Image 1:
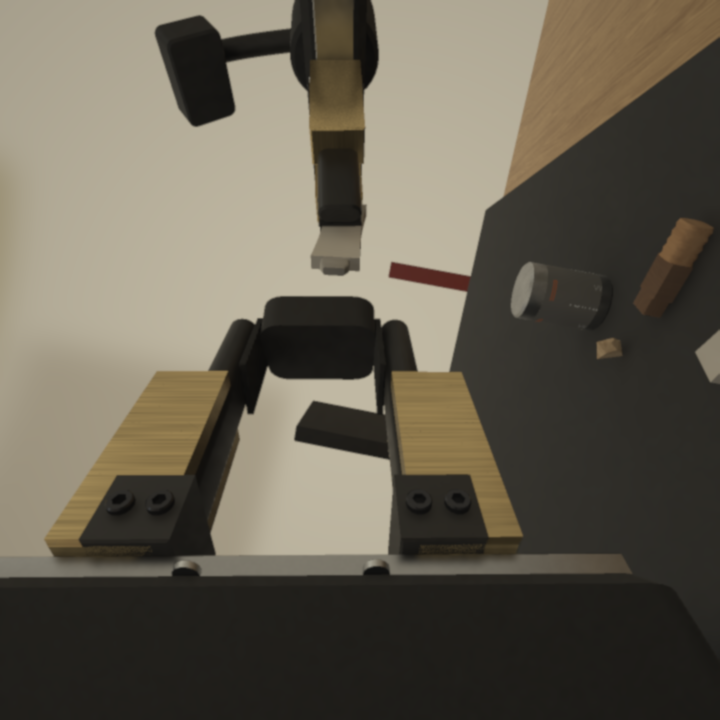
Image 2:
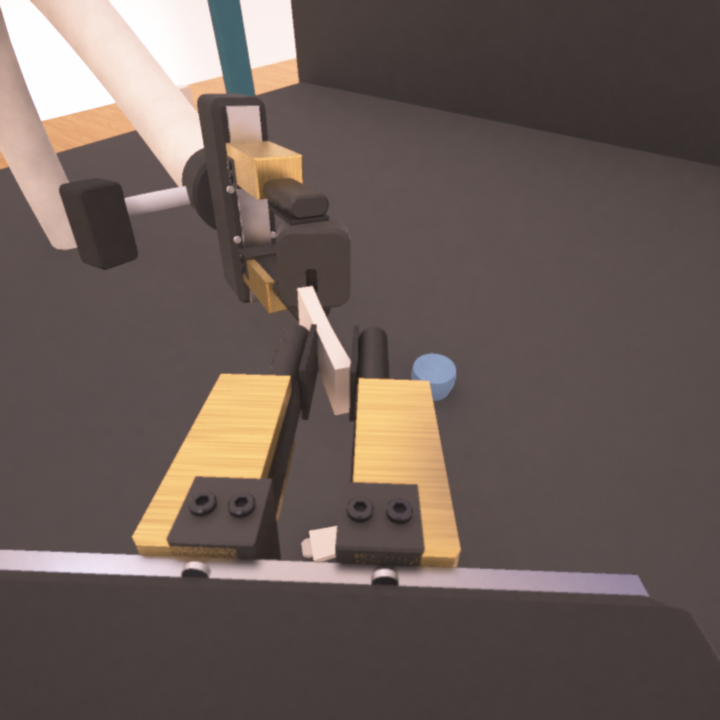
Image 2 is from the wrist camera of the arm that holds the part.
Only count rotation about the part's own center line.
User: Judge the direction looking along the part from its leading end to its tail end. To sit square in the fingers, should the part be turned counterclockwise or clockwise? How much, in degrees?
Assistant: 1.2° clockwise
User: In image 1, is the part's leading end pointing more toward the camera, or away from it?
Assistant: toward
